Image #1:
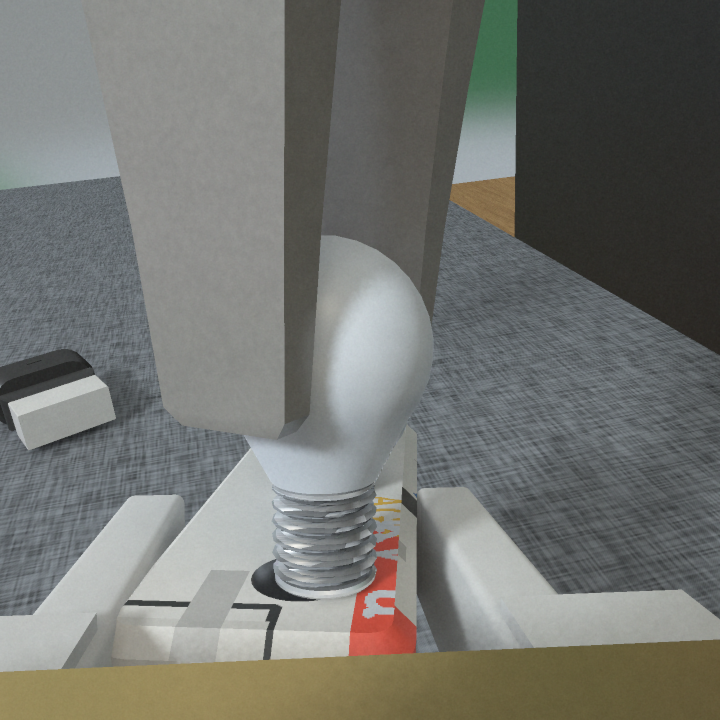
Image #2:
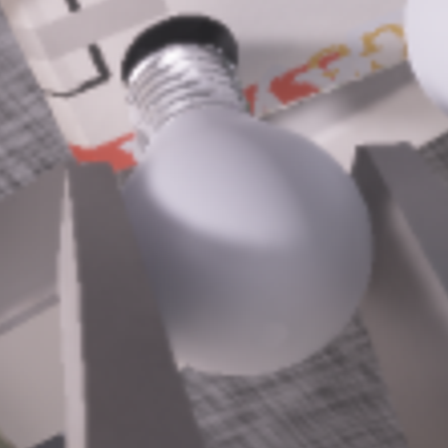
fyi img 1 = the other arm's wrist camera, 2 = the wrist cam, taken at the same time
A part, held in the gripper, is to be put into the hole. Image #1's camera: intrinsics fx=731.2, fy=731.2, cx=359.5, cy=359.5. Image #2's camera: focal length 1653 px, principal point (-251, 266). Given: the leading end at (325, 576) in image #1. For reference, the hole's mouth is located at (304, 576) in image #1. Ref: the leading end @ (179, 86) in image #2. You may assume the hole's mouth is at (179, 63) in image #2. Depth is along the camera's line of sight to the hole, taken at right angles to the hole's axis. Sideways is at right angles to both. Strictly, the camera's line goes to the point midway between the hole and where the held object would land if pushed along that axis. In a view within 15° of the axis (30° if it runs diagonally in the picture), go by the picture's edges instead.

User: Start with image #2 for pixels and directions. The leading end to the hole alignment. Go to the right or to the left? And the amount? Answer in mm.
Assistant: 0.8 mm right
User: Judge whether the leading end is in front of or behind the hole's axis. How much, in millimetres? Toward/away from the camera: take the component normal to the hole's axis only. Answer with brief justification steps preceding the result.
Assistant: Image #2: leading end at (179, 86), hole at (179, 63)
Image #1: leading end at (325, 576), hole at (304, 576)
Let g be the gap along the axis, d the offset away from image #2's camera, and s the offset to the right in image #2
s ≈ -0.8 mm
In image #2 it looks 2.3 mm out along the axis: 0.61 g + 0.79 d = 2.3
In image #1 it looks -0.2 mm out along the axis: 0.91 g - 0.08 d + 0.42 s = -0.2
Solving: g = 0.4 mm, d = 2.6 mm
=> 2.6 mm behind
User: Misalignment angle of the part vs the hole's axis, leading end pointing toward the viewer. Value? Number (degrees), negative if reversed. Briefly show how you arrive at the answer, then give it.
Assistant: Leading end at (179, 86)
30 mm back along its center line: (245, 271)
If it were straight, that would be at (245, 271)
The difference has a component of 0.0 px toward the viewer
At about 7.6 px/mm, that's 0.0 / 7.6 = 0.0 mm
Its tail end leans asin(0.0 / 30) = 0° that way
=> 0
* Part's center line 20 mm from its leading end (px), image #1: (322, 406)
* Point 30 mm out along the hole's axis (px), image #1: (299, 319)
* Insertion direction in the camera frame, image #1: [0.01, 0.99, 0.15]
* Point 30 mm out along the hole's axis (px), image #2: (246, 247)
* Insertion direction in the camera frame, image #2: [-0.01, -0.66, 0.75]
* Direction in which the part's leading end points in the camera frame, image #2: [-0.01, -0.66, 0.75]
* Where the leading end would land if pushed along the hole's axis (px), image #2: (178, 84)
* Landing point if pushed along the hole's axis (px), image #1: (325, 580)
